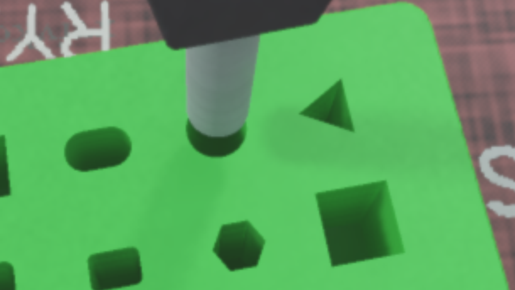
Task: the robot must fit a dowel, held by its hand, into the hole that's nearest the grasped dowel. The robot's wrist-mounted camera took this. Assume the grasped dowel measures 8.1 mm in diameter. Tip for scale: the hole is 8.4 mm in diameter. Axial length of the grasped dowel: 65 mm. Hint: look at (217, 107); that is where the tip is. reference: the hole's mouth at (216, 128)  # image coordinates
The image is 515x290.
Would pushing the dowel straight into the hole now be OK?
Yes. It's lined up and straight, so slide it straight in.
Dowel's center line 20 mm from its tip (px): (221, 49)
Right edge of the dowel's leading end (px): (245, 109)
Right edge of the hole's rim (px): (247, 129)
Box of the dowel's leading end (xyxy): [189, 81, 245, 134]
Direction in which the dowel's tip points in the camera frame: [-0.05, 0.43, 0.90]
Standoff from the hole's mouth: 0.85 cm
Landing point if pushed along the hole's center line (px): (216, 128)
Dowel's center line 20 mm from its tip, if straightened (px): (221, 49)
